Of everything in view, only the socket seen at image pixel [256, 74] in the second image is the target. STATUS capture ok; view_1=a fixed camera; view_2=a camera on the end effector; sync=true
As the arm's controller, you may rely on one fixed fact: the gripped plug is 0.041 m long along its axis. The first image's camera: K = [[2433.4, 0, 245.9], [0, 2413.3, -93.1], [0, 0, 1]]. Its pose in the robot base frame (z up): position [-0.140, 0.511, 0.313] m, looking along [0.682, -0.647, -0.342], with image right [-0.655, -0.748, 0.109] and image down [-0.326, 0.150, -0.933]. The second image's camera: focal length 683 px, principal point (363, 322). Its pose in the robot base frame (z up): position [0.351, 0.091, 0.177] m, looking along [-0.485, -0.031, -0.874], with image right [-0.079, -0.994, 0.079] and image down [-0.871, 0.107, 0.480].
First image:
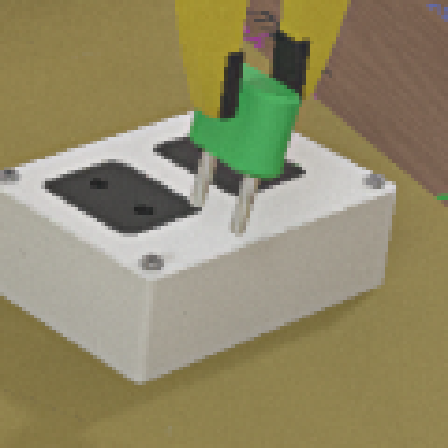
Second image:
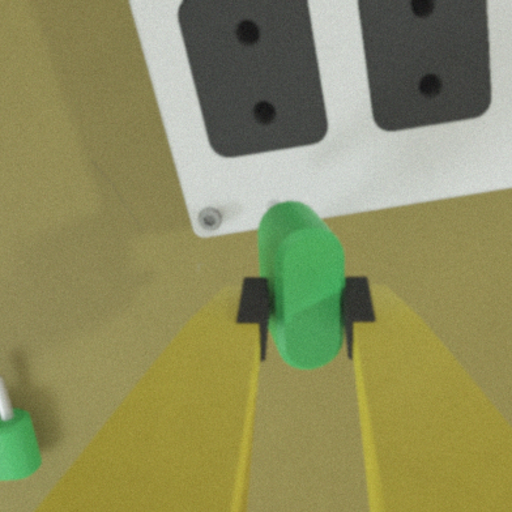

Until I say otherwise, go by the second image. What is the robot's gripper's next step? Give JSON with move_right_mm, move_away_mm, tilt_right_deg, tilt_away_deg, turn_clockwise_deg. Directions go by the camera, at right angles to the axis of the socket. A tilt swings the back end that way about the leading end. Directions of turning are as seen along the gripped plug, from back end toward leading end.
{"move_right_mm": -11.8, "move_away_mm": -38.2, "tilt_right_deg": -12, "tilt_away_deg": 5, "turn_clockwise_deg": -10}
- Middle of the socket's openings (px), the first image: (121, 196)
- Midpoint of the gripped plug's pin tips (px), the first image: (216, 218)
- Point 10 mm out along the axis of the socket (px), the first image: (124, 164)
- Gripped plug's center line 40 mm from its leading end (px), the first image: (254, 80)
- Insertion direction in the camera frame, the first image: [-0.11, 0.93, 0.34]
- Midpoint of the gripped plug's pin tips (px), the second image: (275, 242)
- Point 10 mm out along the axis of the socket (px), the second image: (253, 81)
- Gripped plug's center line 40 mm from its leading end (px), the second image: (311, 303)
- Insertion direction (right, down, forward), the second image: [-0.08, -0.48, 0.87]
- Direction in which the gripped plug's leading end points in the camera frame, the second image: [-0.30, -0.42, 0.86]
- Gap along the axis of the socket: 11.6 mm
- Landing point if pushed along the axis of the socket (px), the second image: (277, 226)
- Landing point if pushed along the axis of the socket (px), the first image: (211, 256)

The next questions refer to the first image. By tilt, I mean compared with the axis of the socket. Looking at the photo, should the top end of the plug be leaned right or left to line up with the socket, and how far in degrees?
Left, 9°

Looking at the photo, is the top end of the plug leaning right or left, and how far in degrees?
Right, 9°
